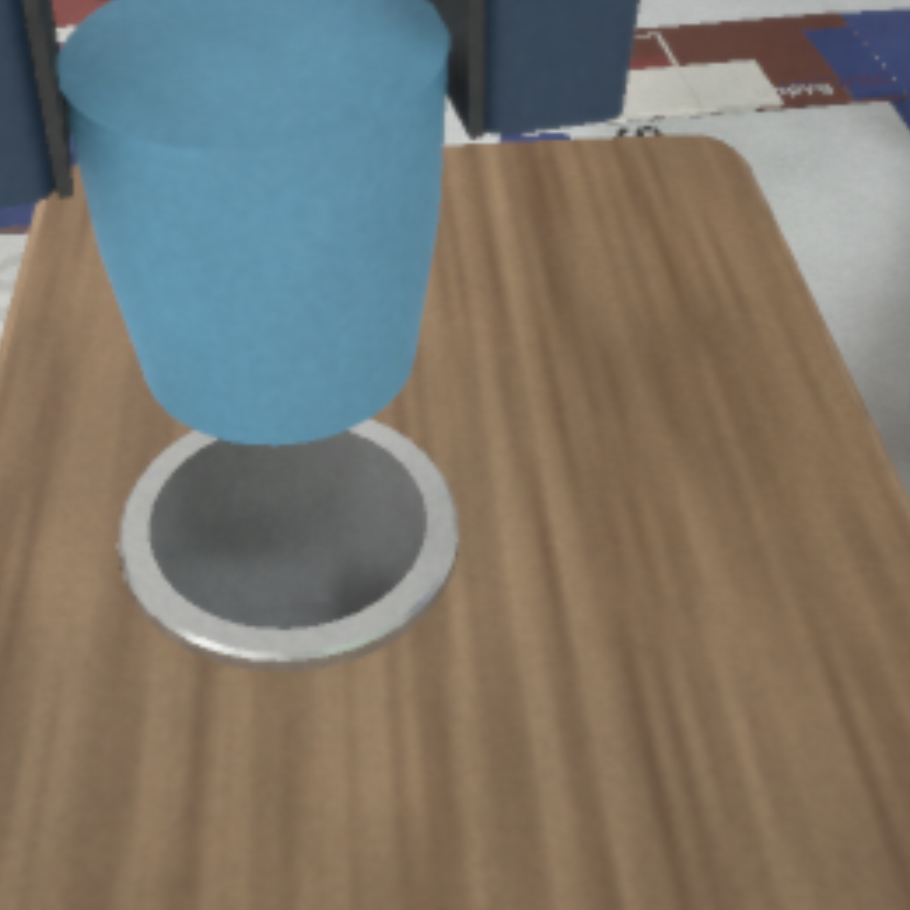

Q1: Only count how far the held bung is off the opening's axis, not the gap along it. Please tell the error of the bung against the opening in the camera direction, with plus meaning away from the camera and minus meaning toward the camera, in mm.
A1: -9 mm
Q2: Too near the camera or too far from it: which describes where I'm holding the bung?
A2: Too near the camera.
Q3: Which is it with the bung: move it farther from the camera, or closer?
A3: Move it farther from the camera, 9 mm.
